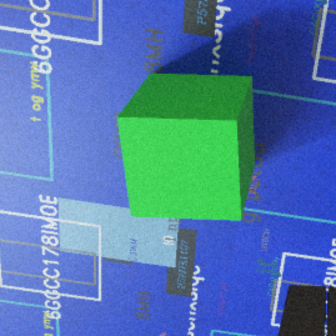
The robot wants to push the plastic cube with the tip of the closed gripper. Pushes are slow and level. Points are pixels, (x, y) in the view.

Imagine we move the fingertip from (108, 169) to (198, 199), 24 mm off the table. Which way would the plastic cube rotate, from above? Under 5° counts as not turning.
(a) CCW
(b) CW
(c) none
a
